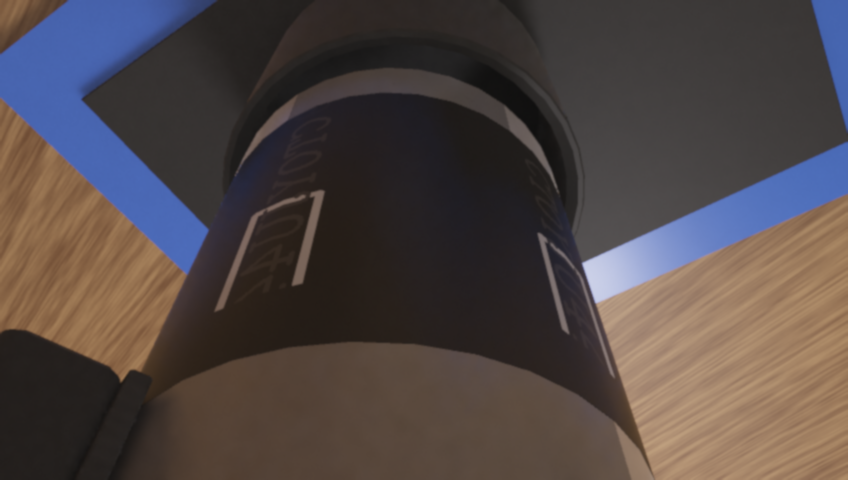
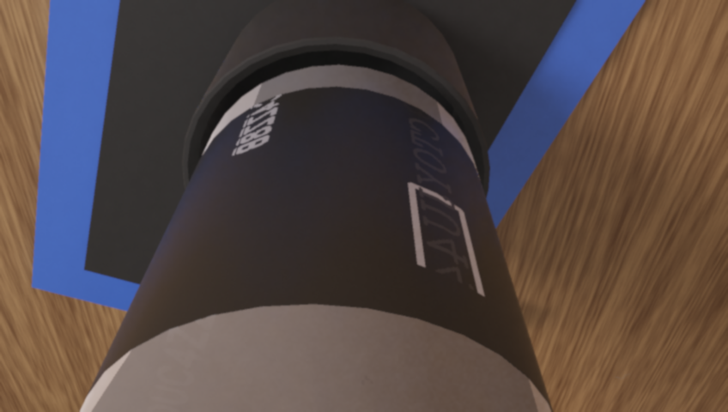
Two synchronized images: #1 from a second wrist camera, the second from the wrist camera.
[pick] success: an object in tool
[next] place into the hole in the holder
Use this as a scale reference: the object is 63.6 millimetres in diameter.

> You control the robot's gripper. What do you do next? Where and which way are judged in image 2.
It's lined up and straight, so push it straight in.
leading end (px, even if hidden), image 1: (397, 216)
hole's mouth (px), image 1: (404, 209)
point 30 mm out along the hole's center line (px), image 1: (399, 304)
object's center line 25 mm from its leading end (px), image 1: (392, 296)
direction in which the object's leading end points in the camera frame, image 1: [0.00, -0.57, 0.82]
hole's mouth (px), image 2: (336, 188)
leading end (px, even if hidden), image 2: (340, 190)
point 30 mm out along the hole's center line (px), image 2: (330, 271)
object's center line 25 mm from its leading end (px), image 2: (335, 259)
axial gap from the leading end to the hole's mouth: 2.5 mm
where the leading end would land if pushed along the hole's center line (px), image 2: (340, 185)
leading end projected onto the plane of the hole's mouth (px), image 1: (397, 210)
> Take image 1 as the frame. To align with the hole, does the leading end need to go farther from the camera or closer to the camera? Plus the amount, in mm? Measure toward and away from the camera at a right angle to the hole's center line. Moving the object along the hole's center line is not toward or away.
0.3 mm closer
